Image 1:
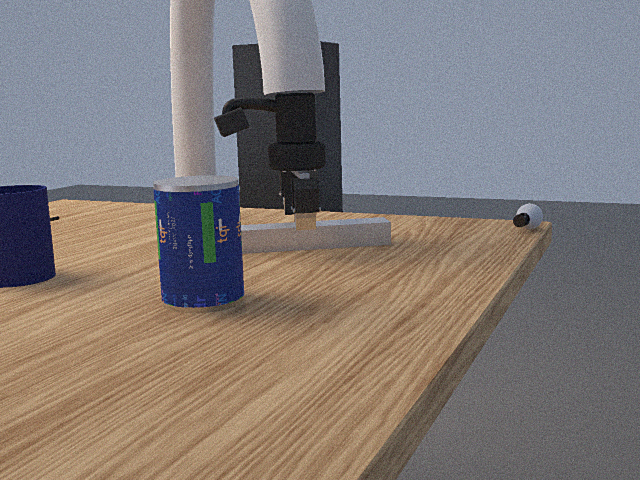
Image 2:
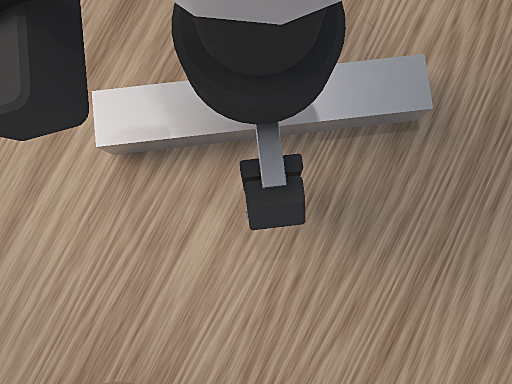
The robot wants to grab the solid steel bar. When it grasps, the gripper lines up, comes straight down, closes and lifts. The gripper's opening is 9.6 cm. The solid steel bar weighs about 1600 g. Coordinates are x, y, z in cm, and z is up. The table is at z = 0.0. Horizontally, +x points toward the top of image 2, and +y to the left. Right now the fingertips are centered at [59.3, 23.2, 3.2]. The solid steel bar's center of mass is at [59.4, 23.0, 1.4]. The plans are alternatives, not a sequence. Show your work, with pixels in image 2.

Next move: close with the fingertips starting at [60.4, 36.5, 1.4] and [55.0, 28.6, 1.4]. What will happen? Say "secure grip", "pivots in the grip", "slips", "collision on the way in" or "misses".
Open fingertips: [57, 91] and [174, 173]
Their height above the table: 1.4 cm
Way in: clear.
The fingers overlap it by 1.3 cm from their tips.
They meet a corner or a slope.
That's too steep for friction to hold.
Answer: slips

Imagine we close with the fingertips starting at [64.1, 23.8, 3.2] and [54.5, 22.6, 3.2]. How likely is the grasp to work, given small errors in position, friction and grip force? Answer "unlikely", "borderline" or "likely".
Open fingertips: [248, 25] and [267, 176]
Their height above the table: 3.2 cm
Way in: clear.
Between the pads: nothing. They close 0.4 cm short of it.
Answer: unlikely
